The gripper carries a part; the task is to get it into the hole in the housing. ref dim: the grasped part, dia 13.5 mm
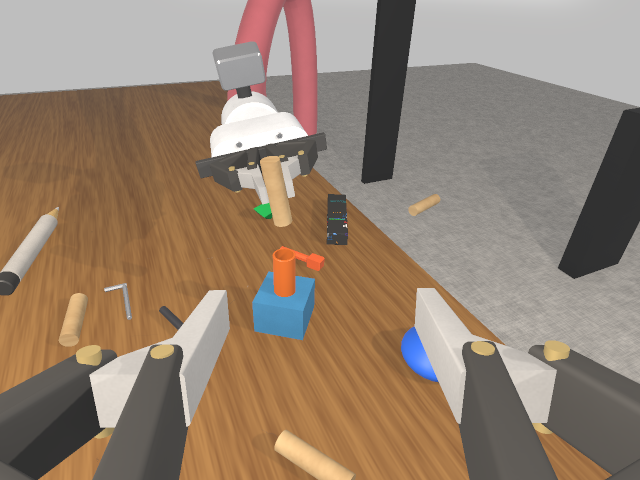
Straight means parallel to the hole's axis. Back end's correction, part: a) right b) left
a
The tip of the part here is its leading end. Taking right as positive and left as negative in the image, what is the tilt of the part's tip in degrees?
9.5°
